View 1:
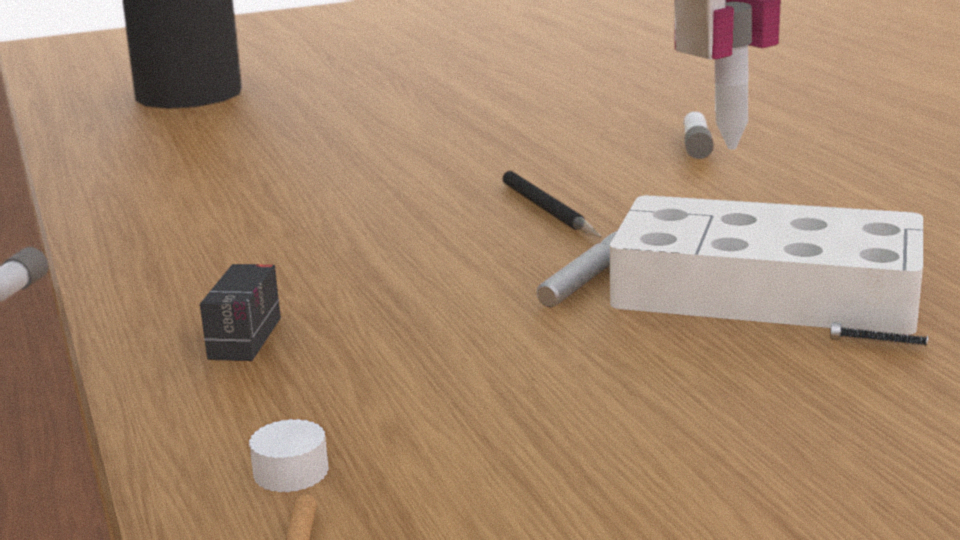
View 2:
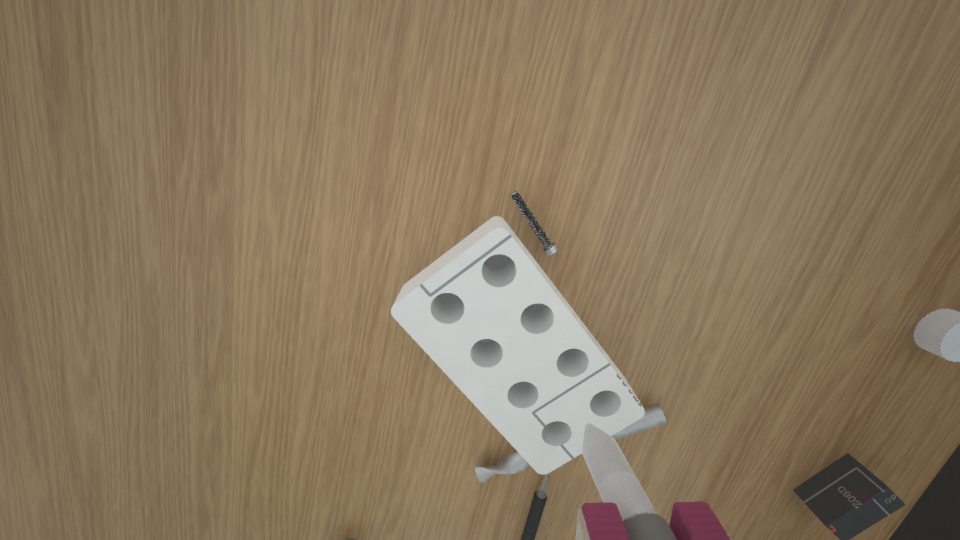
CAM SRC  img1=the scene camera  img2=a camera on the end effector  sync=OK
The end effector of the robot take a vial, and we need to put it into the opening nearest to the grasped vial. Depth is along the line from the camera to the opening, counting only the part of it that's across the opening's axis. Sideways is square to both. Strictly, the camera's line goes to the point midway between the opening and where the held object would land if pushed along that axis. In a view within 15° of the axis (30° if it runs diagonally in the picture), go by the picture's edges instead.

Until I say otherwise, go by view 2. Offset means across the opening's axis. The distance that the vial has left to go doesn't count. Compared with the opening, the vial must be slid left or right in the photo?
Right
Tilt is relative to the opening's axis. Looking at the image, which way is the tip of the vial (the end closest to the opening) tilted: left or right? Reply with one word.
left
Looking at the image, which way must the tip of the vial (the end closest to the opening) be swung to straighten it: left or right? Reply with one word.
right
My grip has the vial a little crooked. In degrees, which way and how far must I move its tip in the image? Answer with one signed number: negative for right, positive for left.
-4°
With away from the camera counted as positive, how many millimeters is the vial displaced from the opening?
1.8 mm
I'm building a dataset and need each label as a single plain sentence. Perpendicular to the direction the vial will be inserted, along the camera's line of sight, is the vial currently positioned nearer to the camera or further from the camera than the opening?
It is positioned further from the camera.
